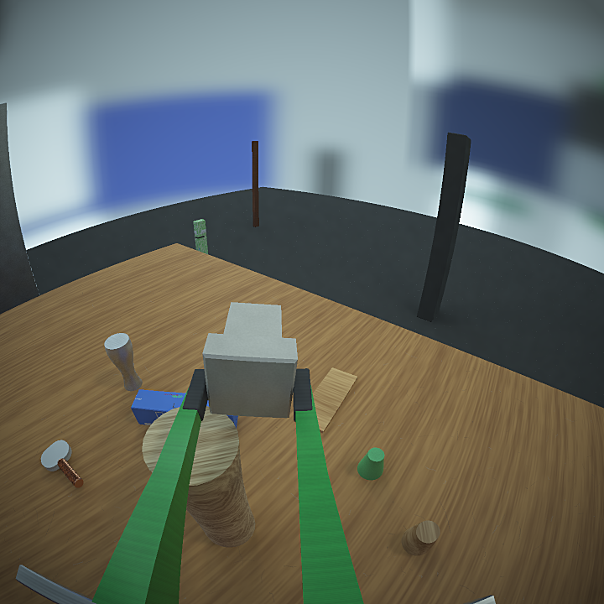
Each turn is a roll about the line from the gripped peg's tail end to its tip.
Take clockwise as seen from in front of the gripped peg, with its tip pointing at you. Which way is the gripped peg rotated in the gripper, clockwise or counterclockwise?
Counterclockwise
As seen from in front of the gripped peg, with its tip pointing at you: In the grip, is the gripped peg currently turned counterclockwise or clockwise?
Counterclockwise
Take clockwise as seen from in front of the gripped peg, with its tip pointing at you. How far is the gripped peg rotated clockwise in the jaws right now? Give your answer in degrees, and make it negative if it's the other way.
-7
